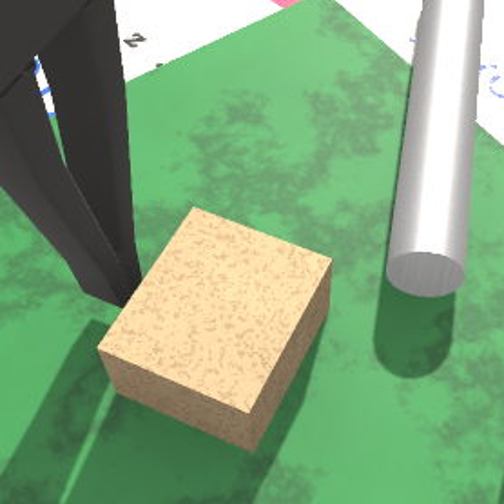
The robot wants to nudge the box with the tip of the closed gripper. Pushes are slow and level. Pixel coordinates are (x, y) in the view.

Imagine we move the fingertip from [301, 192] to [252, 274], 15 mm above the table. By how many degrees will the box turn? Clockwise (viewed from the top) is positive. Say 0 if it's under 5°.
0
